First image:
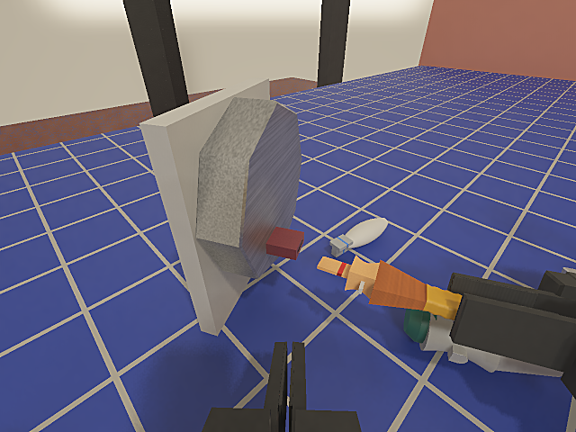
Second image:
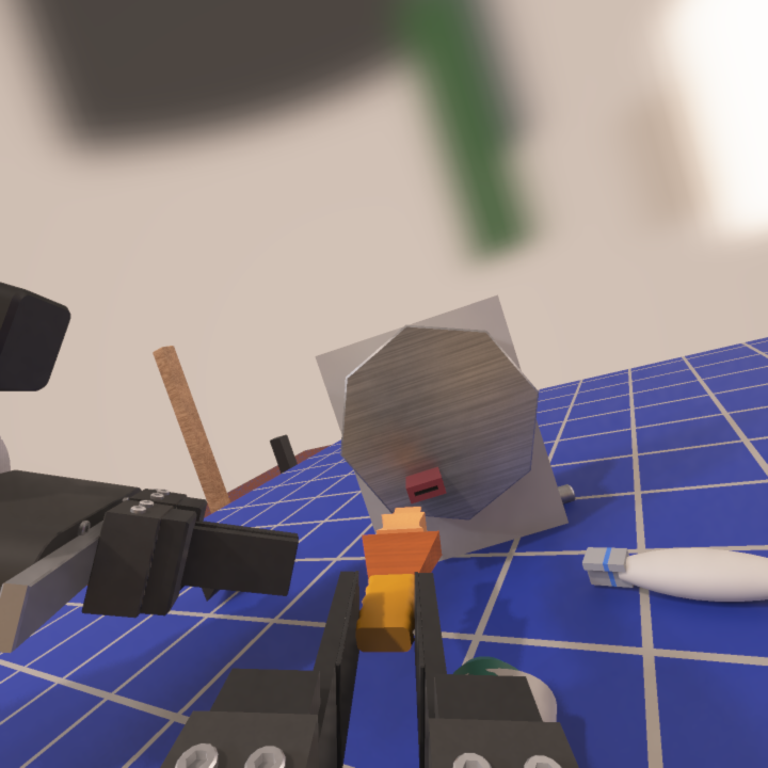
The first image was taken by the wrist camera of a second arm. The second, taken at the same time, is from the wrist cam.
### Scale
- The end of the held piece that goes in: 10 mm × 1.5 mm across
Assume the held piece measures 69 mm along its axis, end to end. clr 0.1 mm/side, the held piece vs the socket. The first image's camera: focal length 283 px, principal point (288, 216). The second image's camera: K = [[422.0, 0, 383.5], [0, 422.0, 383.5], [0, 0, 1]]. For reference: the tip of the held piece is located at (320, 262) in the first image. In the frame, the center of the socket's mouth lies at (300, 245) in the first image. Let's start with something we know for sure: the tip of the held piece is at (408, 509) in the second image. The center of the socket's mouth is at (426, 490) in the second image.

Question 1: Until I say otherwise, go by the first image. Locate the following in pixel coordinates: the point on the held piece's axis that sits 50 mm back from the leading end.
(427, 297)
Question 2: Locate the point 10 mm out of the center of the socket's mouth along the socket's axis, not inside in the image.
(318, 249)
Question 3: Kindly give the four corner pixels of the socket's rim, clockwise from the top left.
(302, 238), (302, 241), (297, 253), (297, 250)
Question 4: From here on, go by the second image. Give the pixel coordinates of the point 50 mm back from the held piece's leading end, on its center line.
(392, 589)
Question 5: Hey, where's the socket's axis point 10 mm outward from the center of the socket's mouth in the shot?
(427, 499)
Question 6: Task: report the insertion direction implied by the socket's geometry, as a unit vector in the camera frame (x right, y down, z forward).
[0.04, -0.08, 1.00]
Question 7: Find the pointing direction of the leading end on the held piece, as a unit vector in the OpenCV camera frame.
[0.14, -0.14, 0.98]
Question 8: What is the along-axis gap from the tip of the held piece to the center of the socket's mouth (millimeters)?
12.5 mm
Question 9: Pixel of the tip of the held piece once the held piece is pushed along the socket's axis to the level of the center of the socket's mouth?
(408, 497)
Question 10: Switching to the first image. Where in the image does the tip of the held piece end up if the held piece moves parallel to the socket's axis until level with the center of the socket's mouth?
(295, 256)
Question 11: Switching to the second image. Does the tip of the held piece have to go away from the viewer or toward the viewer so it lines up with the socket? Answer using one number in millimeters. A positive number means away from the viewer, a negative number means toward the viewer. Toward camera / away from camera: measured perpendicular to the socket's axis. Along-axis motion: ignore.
-2.3
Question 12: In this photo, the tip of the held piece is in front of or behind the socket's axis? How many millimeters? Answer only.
Behind, 2.3 mm
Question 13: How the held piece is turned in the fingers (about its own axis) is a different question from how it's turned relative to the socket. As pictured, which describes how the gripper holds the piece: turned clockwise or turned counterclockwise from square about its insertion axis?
It's held turned counterclockwise from square.
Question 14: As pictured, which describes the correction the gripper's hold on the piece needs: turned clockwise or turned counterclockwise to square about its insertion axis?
It needs to be turned clockwise.
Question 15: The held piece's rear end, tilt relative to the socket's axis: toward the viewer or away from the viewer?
Away
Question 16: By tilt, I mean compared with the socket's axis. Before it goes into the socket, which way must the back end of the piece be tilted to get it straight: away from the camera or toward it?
The back end must be tilted 3° toward the camera.
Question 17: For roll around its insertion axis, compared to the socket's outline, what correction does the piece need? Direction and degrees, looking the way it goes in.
Counterclockwise 11°
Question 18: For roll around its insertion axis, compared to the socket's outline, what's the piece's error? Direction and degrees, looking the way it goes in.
Clockwise 11°
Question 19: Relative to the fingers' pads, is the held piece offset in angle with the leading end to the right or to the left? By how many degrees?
Right, 6°
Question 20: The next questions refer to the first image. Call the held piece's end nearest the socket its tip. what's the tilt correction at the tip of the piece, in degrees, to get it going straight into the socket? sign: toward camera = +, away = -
+4°
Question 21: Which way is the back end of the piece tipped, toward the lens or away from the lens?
Toward the lens
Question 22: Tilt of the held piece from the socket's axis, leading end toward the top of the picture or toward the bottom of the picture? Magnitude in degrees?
Up, 6°
